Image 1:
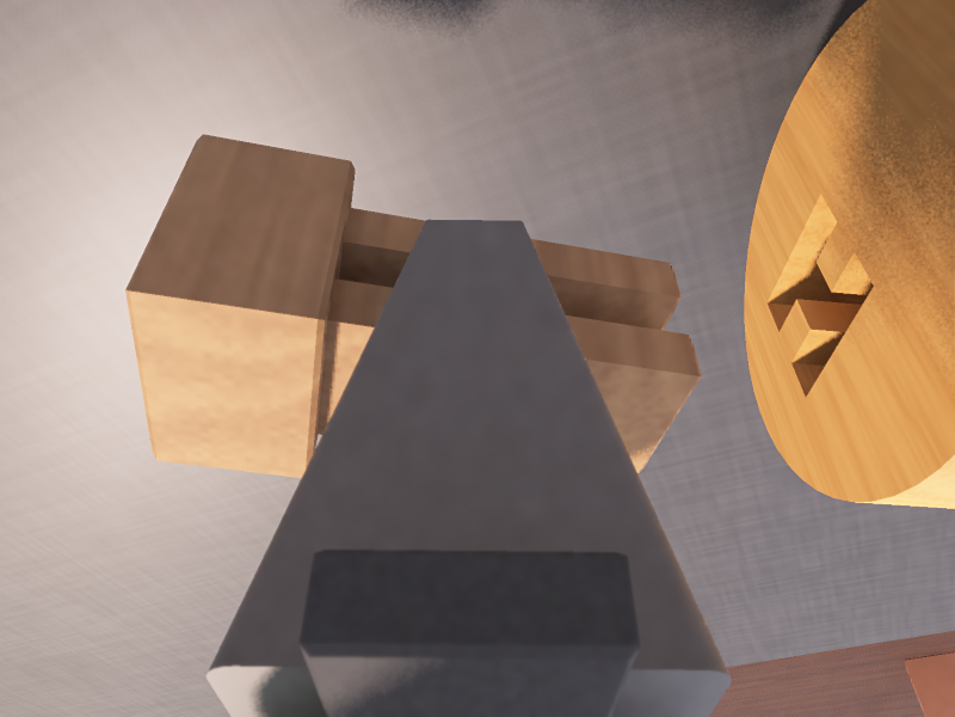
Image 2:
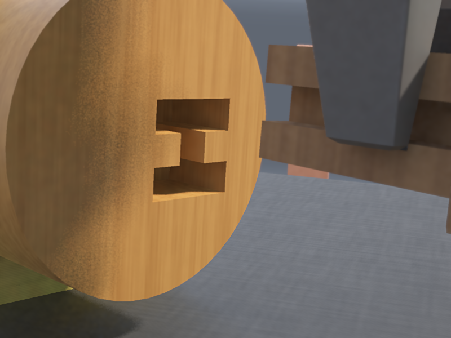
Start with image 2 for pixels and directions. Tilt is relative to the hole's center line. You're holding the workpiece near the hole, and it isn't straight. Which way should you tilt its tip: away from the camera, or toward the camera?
toward
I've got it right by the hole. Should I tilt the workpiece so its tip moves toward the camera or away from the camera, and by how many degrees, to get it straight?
Tip toward the camera, 6°
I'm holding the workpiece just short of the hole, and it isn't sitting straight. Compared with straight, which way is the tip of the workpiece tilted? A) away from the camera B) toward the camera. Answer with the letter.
A
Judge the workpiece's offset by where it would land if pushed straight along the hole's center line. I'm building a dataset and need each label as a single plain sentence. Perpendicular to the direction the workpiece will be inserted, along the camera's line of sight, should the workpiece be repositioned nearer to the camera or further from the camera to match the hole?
It should be repositioned nearer to the camera.
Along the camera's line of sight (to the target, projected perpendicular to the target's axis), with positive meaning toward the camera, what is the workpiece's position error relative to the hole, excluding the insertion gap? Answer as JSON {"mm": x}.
{"mm": -6}
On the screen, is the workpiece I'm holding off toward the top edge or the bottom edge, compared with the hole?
top
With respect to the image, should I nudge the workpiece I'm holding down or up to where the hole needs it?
down
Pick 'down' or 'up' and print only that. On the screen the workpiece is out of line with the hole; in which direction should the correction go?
down
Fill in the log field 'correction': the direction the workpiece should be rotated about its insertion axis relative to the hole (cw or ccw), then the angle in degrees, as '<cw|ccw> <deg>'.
ccw 2
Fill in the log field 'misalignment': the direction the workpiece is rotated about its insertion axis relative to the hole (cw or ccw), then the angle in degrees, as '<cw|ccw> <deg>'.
cw 2
